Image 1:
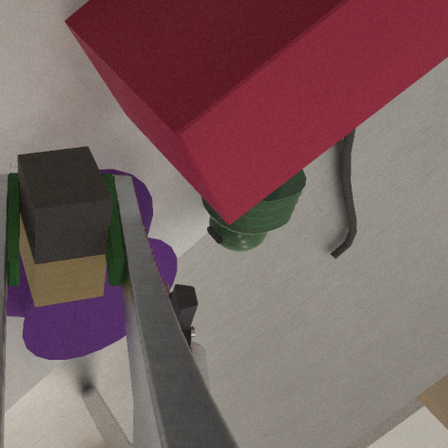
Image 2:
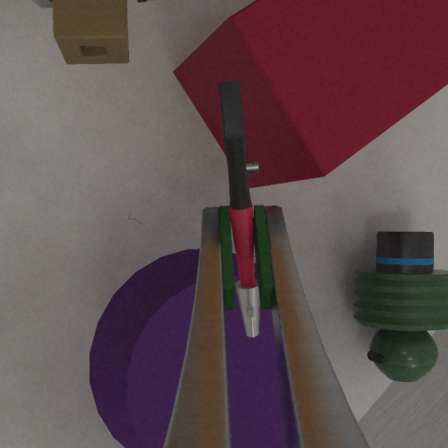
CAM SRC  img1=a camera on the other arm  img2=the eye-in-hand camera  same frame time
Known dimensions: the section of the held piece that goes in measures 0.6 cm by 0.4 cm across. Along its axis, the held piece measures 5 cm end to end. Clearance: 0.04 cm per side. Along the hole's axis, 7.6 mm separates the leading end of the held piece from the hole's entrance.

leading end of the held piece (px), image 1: (186, 296)
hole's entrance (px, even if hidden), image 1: (59, 273)
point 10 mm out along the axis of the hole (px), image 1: (58, 307)
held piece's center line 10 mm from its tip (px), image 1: (179, 319)
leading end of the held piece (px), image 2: (229, 82)
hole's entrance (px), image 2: (94, 52)
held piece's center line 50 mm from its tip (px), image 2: (252, 333)
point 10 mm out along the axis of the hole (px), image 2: (96, 103)
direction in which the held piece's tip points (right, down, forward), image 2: [-0.10, -0.98, -0.17]
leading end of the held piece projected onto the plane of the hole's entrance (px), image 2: (227, 42)
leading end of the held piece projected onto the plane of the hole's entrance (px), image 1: (192, 269)

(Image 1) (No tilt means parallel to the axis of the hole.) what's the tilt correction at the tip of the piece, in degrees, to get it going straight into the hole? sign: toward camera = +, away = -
-12°

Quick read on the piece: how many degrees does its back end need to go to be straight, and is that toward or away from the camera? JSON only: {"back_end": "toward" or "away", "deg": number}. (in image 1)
{"back_end": "toward", "deg": 12}

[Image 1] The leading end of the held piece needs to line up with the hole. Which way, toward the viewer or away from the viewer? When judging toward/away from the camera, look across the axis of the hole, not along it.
toward

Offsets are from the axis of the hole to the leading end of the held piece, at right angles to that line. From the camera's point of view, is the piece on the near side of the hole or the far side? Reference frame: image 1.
The far side.

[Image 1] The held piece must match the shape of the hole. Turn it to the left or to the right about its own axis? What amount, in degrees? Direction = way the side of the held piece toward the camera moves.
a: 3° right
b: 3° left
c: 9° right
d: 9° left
c
